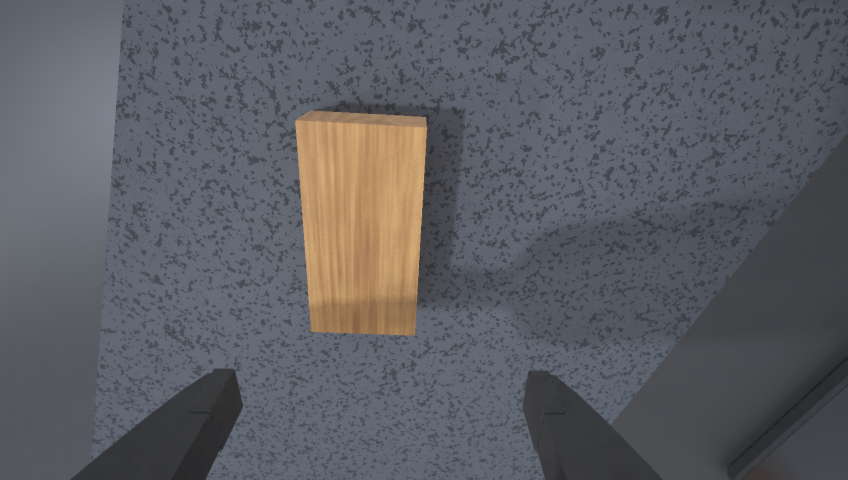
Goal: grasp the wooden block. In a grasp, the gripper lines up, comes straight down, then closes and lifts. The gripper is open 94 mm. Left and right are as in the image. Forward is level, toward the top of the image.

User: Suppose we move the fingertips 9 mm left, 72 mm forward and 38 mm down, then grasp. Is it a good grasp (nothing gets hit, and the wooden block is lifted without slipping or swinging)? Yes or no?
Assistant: Yes

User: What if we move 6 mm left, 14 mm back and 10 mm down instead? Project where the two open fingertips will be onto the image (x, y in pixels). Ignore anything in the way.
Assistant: (241, 396) and (498, 397)

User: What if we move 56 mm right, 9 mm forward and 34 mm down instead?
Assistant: (412, 305) and (648, 307)

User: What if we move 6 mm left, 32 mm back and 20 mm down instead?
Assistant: (258, 410) and (490, 411)

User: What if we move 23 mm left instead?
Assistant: (168, 388) and (454, 390)

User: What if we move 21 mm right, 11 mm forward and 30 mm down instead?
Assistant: (318, 307) and (562, 309)
